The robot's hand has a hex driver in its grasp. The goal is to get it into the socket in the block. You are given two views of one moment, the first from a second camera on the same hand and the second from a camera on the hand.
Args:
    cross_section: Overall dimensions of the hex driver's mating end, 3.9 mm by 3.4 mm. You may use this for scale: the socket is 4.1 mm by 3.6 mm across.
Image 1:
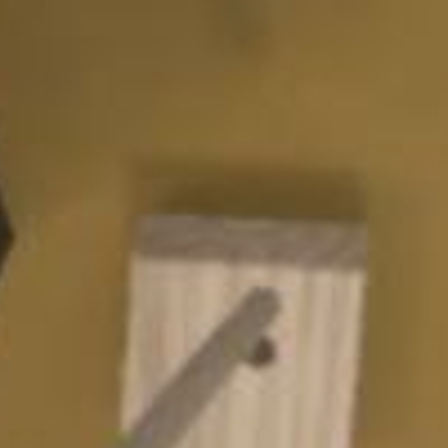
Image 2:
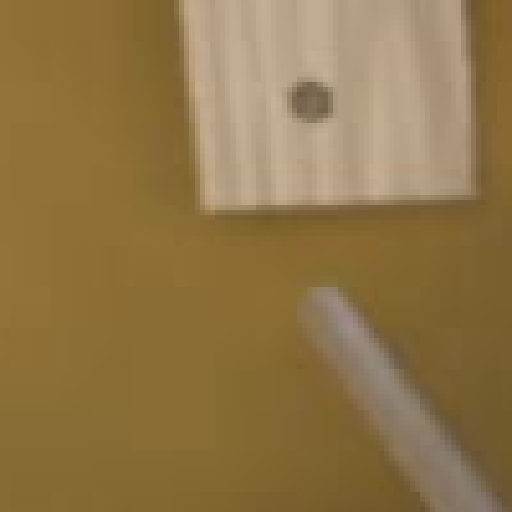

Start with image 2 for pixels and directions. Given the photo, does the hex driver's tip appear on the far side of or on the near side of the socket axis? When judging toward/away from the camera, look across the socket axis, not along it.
Far side

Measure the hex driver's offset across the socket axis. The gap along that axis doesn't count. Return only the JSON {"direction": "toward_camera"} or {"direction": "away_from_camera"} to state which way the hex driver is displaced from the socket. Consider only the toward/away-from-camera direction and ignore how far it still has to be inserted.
{"direction": "away_from_camera"}

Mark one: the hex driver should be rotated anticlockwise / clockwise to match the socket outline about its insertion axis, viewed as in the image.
clockwise

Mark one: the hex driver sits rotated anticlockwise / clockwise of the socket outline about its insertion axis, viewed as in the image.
anticlockwise

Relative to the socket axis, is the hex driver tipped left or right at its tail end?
Right
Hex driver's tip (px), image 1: (263, 303)
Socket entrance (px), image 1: (258, 351)
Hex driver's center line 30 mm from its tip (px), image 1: (174, 411)
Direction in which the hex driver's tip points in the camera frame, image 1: [0.38, -0.41, 0.83]
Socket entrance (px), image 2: (311, 102)
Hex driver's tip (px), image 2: (320, 305)
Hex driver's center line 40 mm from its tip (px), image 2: (447, 483)
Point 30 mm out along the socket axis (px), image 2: (320, 205)
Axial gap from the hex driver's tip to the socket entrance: 19.0 mm
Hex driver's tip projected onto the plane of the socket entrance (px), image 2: (314, 235)
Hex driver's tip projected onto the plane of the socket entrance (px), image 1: (273, 242)
